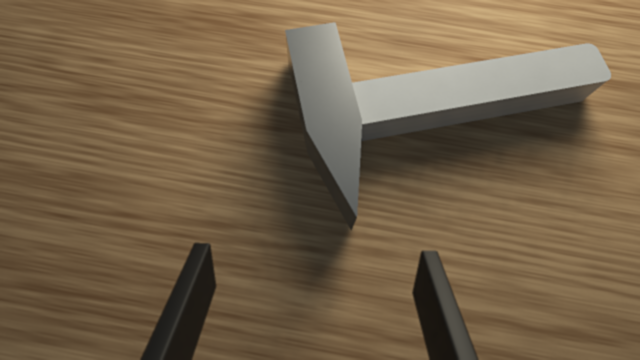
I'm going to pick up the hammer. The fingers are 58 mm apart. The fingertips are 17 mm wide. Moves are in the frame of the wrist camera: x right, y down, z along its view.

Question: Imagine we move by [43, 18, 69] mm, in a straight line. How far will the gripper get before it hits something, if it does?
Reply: All the way

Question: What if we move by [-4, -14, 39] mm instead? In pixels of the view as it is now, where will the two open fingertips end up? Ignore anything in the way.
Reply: [232, 208] and [381, 213]

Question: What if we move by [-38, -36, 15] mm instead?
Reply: [109, 143] and [287, 149]

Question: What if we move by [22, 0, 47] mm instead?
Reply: [299, 240] and [440, 245]

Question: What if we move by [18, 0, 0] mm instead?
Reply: [277, 266] and [479, 272]

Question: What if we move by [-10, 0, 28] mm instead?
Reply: [206, 248] and [367, 254]

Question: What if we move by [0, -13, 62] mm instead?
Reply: [252, 206] and [381, 210]

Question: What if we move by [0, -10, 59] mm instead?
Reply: [251, 212] and [383, 216]
